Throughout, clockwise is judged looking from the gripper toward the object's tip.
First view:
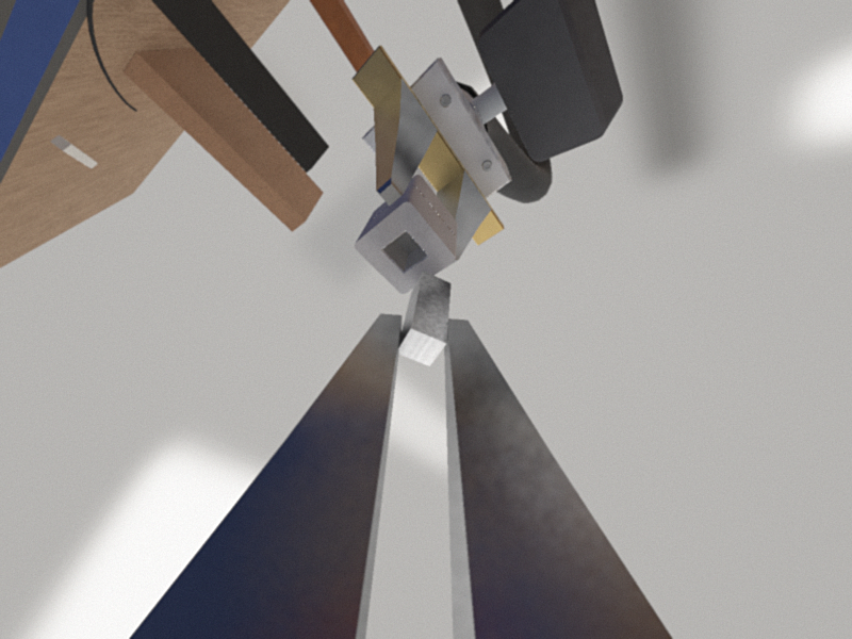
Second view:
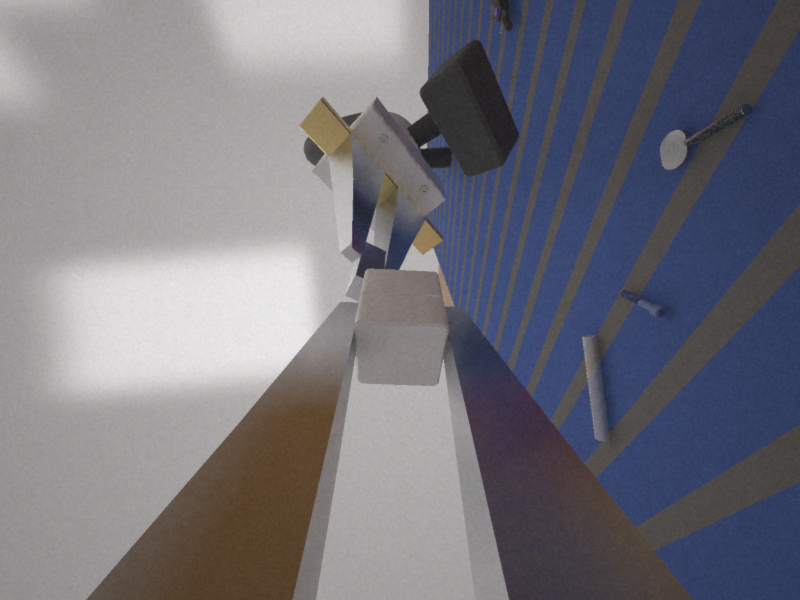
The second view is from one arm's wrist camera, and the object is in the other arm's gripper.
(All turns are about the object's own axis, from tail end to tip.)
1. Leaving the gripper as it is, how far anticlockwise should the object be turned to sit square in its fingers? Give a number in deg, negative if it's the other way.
20

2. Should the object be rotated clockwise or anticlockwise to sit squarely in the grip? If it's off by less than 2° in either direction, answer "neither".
Anticlockwise
